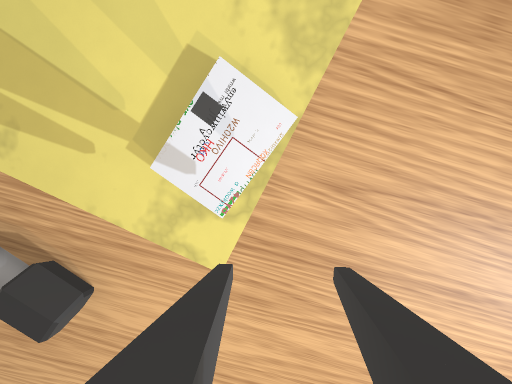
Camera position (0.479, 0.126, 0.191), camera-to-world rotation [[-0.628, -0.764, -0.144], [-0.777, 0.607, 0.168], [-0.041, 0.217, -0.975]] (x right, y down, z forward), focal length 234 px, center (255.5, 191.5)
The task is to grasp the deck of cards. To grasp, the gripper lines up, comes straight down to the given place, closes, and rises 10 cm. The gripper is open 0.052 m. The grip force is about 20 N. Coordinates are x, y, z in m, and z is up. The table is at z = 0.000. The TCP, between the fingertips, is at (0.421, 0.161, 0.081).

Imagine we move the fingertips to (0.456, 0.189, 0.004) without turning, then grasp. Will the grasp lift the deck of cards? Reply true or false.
false
